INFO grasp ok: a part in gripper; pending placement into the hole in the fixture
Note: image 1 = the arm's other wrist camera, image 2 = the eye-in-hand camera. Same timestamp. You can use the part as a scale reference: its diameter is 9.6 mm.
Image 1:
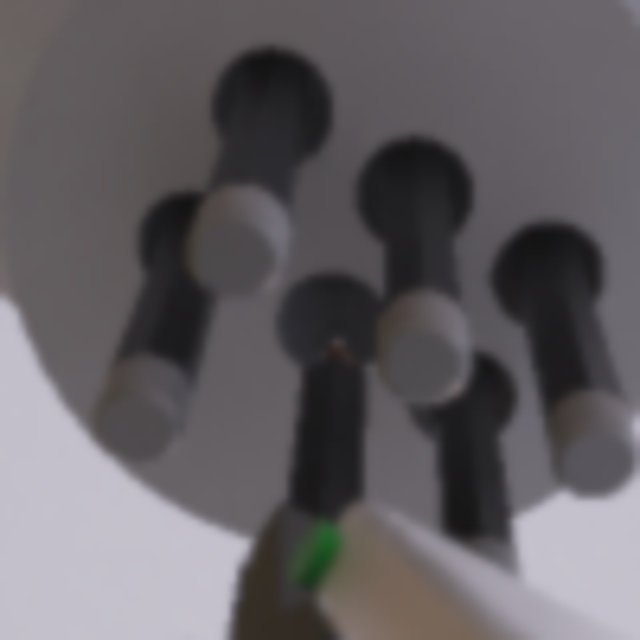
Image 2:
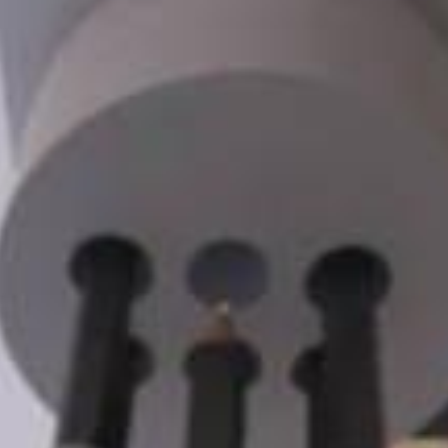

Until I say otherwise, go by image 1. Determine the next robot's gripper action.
It's lined up and straight, so guide it straight in.
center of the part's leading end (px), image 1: (337, 345)
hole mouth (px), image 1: (332, 325)
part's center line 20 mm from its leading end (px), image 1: (333, 409)
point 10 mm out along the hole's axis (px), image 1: (330, 354)
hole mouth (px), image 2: (228, 277)
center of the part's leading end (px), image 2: (223, 305)
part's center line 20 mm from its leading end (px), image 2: (218, 383)
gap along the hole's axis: 7.1 mm
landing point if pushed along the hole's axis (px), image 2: (224, 279)
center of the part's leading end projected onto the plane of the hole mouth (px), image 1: (338, 325)
